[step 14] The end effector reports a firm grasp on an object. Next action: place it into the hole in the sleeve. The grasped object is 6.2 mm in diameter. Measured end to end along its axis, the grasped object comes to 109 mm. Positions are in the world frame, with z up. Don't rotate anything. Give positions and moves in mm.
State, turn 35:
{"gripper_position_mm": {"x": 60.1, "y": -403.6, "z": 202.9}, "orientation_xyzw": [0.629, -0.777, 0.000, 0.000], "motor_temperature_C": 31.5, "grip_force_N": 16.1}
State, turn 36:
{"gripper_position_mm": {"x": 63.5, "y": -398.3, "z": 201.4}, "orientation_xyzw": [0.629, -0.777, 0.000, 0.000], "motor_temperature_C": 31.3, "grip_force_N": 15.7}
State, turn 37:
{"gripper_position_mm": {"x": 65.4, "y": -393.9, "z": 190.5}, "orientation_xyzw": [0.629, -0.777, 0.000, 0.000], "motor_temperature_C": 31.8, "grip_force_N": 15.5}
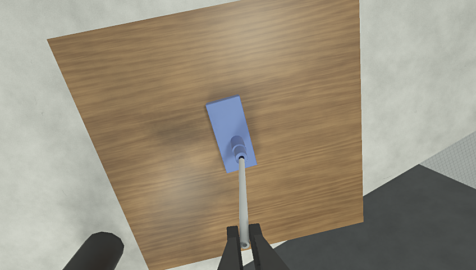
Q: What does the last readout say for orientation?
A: [0.629, -0.777, 0.000, 0.000]
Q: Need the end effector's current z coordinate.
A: 190.5 mm
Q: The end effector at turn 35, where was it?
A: {"x": 60.1, "y": -403.6, "z": 202.9}
